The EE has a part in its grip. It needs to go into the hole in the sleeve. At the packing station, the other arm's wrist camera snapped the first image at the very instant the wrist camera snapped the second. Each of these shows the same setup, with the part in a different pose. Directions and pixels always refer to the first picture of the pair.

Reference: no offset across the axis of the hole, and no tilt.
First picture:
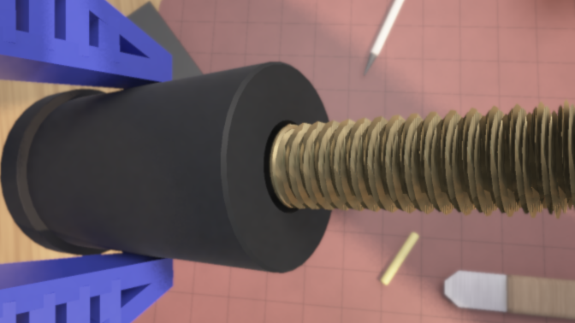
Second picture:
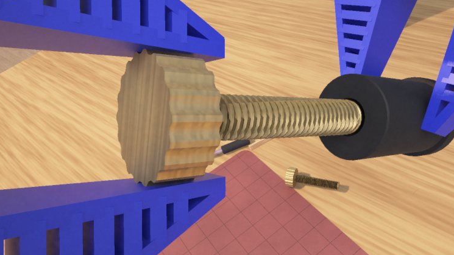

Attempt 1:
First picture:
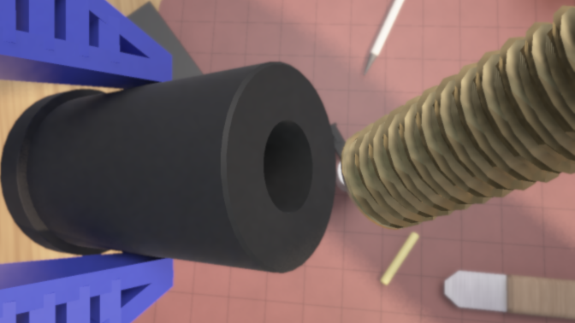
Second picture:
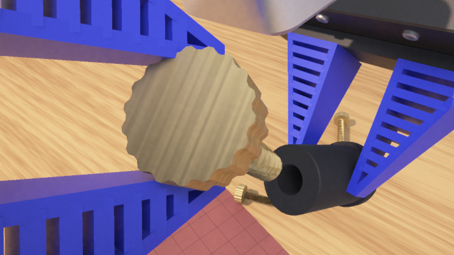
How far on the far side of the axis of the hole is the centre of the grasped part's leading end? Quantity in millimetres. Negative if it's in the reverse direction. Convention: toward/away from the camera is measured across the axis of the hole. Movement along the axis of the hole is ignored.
-5

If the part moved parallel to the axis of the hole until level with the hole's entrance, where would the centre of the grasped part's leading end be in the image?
[266, 180]

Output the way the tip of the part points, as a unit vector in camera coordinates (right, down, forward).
[-0.42, 0.37, 0.83]

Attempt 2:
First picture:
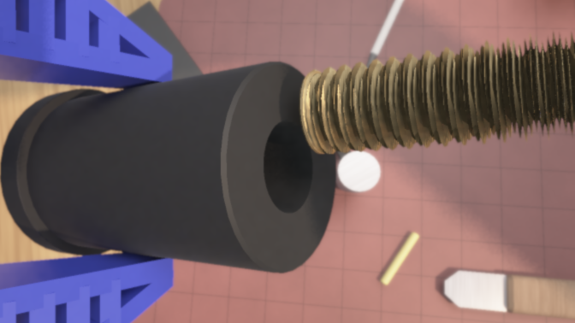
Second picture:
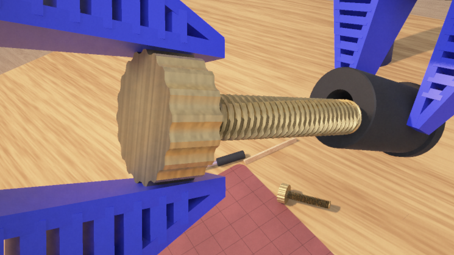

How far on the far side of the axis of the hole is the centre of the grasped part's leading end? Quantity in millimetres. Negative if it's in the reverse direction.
+2

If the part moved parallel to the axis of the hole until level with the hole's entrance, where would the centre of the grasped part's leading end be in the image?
[295, 114]

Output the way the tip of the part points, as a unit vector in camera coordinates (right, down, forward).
[-0.81, 0.06, 0.58]

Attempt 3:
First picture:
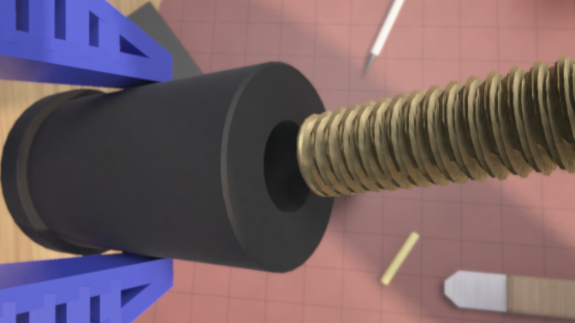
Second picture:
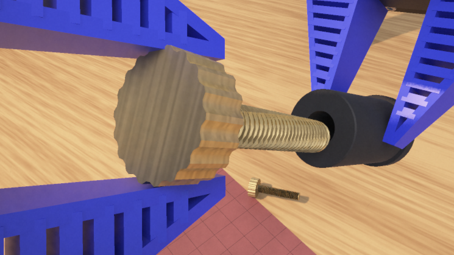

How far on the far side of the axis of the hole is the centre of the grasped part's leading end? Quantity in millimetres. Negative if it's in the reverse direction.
+2

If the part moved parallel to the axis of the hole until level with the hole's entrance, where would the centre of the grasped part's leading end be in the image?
[300, 156]

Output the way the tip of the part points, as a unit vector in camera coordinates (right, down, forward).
[-0.68, 0.14, 0.72]
